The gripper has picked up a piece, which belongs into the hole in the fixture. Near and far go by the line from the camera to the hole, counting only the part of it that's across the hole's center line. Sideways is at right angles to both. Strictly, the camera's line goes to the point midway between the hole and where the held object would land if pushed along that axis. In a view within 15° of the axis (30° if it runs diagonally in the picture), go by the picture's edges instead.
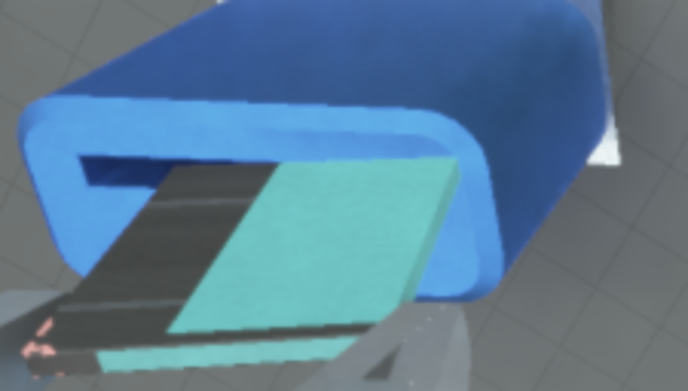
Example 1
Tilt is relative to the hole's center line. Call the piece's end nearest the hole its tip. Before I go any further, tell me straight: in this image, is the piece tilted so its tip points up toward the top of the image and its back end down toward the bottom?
Yes
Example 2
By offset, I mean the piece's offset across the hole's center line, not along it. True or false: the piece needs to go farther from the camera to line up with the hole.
True
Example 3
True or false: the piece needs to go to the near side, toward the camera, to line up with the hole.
False
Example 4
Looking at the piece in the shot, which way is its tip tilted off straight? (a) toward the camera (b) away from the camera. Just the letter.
b
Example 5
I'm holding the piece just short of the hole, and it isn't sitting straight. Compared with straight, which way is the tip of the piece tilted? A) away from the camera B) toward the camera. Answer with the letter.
A
